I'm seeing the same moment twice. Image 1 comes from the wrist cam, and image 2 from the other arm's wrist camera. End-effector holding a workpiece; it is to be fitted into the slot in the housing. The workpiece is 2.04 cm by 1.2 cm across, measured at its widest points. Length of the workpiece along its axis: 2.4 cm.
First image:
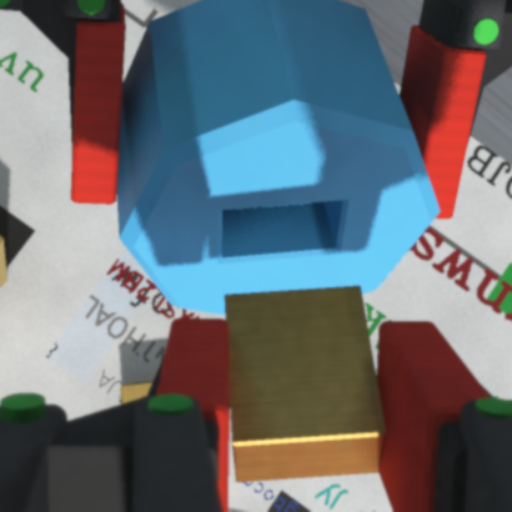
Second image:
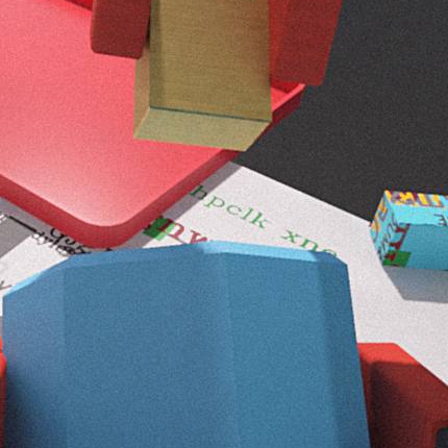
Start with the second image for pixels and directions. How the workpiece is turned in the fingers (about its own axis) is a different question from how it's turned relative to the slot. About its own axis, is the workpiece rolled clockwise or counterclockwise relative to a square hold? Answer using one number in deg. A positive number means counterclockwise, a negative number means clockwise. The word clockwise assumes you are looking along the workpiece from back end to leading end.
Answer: 4
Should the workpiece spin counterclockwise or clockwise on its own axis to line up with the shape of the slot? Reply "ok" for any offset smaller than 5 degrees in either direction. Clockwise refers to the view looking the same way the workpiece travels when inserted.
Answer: ok
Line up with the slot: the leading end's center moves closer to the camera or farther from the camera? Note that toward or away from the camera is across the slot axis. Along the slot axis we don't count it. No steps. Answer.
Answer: farther
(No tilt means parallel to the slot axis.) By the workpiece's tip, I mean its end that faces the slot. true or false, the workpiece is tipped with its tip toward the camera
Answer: true
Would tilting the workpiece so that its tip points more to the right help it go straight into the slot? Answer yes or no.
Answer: yes
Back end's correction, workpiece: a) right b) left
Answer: b
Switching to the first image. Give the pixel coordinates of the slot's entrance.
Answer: [281, 232]
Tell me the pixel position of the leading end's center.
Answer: [292, 311]
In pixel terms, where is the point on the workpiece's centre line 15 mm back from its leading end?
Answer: [301, 398]
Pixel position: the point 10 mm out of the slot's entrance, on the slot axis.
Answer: [291, 276]
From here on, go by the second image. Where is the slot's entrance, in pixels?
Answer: [182, 279]
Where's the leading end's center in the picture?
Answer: [200, 131]
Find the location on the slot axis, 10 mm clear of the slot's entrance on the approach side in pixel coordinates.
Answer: [178, 222]
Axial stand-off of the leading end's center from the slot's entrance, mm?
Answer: 23 mm
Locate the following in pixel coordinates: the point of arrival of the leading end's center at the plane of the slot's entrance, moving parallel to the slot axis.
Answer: [210, 268]
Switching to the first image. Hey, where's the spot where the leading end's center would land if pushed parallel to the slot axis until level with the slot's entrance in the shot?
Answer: [268, 201]
